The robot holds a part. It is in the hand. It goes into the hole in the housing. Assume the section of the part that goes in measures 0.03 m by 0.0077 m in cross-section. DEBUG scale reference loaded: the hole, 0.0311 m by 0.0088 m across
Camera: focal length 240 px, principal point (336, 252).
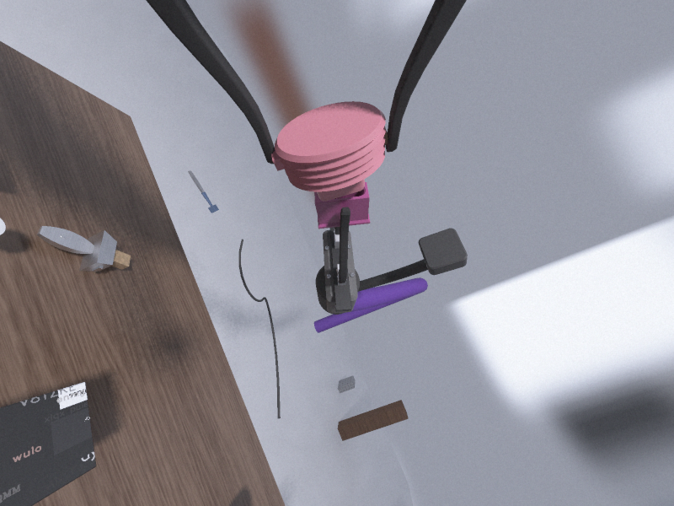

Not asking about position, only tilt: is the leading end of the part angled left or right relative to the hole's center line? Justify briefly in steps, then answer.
Leading end at (341, 191)
30 mm back along its center line: (333, 152)
If it were straight, that would be at (338, 151)
The difference has a component of 5.4 px left
At about 1.93 px/mm, that's 5.4 / 1.93 = 2.8 mm
Its tail end leans asin(2.8 / 30) = 5° that way, so its leading end points right
Answer: right
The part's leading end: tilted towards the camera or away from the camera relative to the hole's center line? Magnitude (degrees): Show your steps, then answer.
If it were straight, the part would be seen about 43° from end-on
It's seen about 42° from end-on
Its tail end leans 43 - 42 = 1° towards the camera, so its leading end points away from the camera
Answer: away, 1°
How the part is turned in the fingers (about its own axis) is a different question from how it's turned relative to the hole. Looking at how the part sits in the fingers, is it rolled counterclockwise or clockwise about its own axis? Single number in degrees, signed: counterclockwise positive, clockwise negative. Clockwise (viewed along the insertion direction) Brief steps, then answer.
Across its leading end, its midline runs from (320, 198) to (363, 185)
Square in the fingers, that would run from (320, 195) to (364, 187)
So it's rolled about 9° counterclockwise
Answer: +9
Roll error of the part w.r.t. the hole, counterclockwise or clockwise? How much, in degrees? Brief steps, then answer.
Across its leading end, its midline runs from (320, 198) to (363, 185)
Matched to the hole, that would run from (320, 195) to (364, 187)
So it's rolled about 9° counterclockwise
Answer: counterclockwise, 9°
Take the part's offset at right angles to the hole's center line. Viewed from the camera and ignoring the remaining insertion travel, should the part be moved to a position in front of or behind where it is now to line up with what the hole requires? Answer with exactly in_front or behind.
behind
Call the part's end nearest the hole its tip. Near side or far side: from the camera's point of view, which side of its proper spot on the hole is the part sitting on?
Near side
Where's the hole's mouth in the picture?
(341, 192)
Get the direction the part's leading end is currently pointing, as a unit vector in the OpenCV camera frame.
[0.16, 0.46, 0.87]
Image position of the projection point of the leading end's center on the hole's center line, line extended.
(340, 182)
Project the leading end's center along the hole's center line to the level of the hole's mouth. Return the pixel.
(342, 200)
